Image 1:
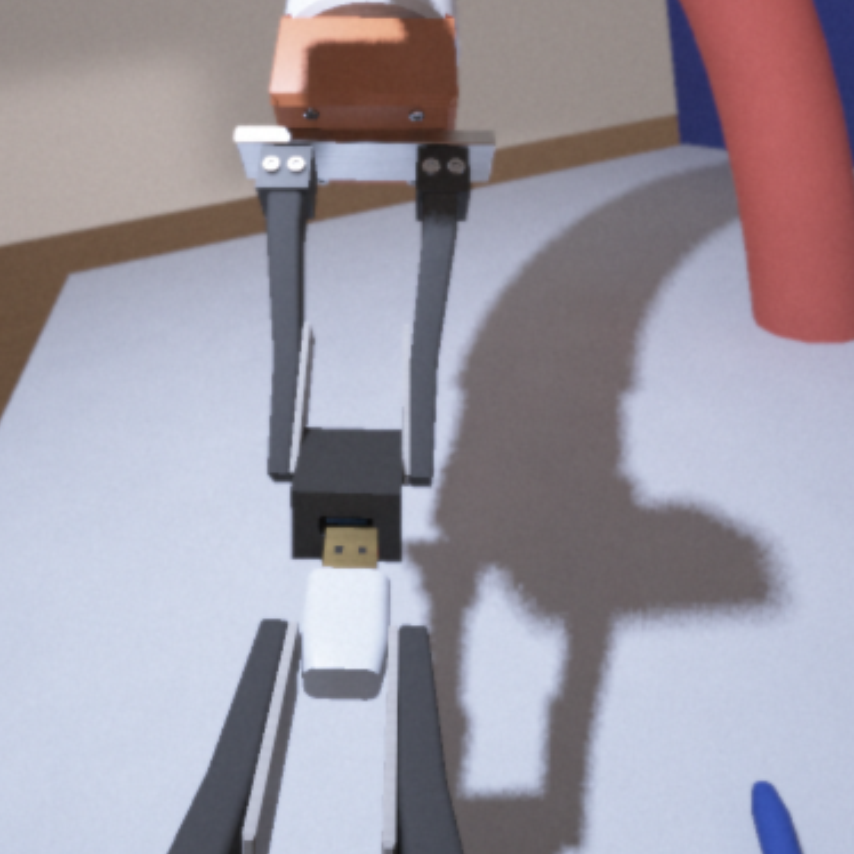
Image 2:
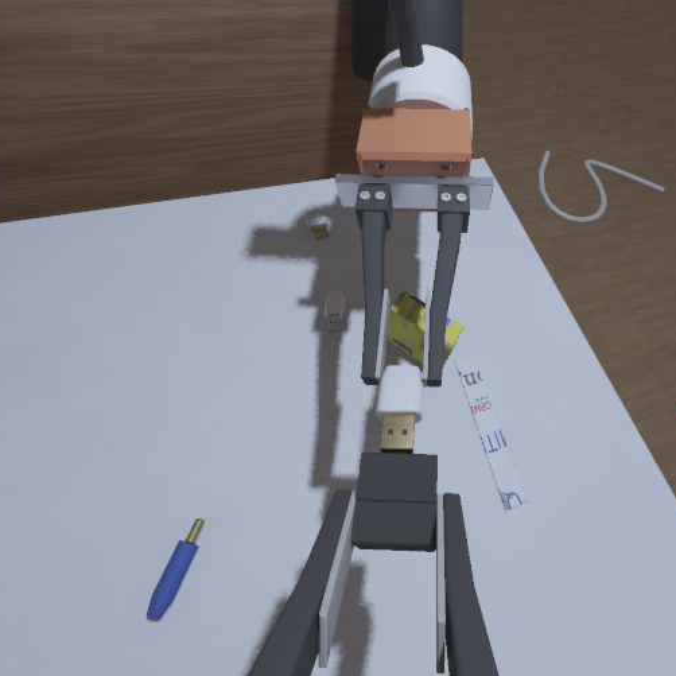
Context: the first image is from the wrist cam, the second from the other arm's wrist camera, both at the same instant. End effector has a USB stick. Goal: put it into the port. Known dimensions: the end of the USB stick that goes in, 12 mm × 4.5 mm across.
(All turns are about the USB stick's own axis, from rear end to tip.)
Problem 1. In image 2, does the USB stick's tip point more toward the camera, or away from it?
Toward
